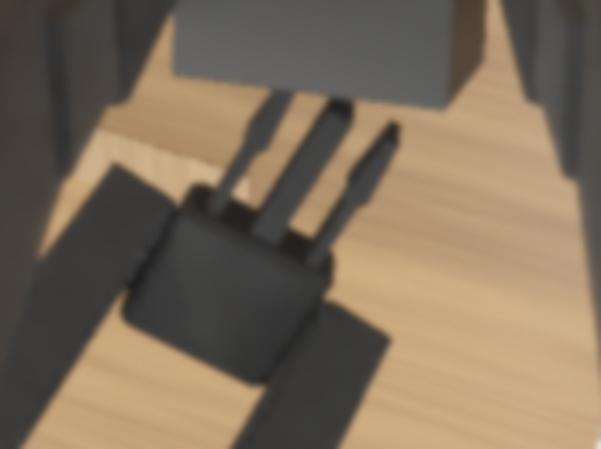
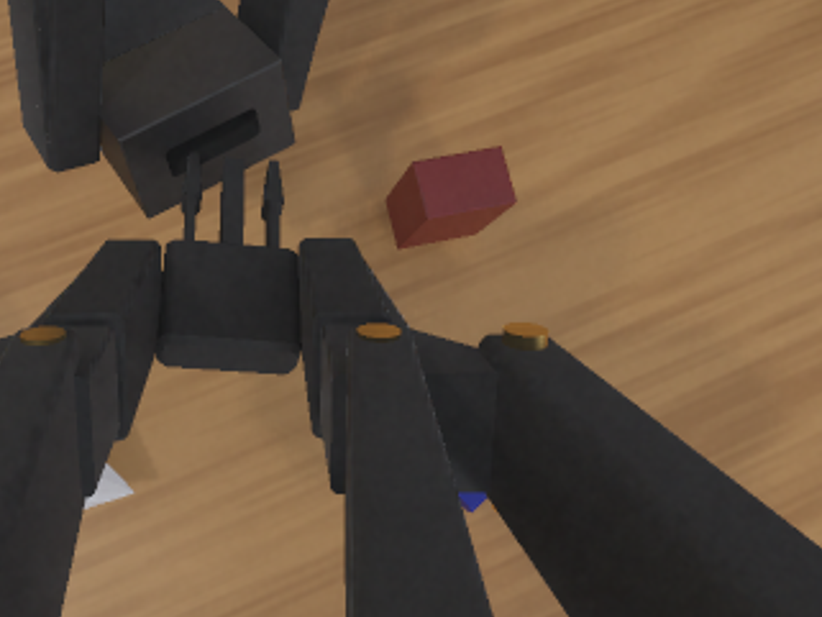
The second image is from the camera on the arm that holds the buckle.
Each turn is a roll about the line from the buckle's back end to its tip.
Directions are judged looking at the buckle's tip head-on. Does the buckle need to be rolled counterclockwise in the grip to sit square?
No

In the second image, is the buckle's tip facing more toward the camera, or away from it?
Away
